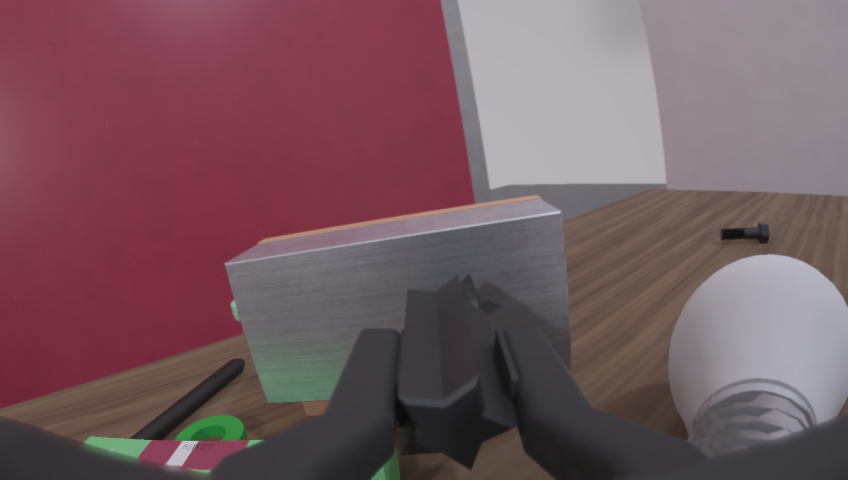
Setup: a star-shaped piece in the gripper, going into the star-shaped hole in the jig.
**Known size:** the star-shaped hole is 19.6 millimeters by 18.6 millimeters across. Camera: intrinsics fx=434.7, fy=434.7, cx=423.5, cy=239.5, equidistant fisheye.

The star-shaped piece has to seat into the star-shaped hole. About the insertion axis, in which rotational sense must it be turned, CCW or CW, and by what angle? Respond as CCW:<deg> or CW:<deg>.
CCW:9.5

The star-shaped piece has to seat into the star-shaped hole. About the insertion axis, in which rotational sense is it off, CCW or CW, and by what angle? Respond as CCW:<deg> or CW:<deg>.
CW:9.5

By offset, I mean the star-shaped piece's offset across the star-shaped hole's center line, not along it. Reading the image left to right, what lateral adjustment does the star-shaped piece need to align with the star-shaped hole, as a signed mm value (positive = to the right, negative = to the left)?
+4.4 mm

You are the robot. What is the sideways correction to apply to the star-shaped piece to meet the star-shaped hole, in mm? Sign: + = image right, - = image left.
+4.4 mm

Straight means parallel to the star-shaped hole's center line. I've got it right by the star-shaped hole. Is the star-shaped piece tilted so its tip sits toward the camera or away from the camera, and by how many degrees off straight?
Tip toward the camera, 3.5°

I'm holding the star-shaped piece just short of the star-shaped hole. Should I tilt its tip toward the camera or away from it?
Away from the camera.

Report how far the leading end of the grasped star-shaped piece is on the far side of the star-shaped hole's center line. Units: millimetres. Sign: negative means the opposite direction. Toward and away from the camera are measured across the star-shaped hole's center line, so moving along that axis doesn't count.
-4.2

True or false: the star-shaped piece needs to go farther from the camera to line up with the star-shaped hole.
True

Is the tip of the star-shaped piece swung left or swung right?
It's swung left.

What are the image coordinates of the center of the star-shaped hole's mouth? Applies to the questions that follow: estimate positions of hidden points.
(461, 312)

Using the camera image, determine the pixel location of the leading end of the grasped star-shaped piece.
(443, 311)

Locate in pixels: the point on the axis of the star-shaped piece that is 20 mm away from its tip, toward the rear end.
(447, 357)

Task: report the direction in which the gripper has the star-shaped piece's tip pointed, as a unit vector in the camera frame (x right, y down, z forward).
[0.00, -0.27, 0.96]

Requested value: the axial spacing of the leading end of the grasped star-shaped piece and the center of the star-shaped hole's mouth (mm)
9.2

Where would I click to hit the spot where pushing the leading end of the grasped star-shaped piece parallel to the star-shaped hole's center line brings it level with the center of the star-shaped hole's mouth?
(443, 297)
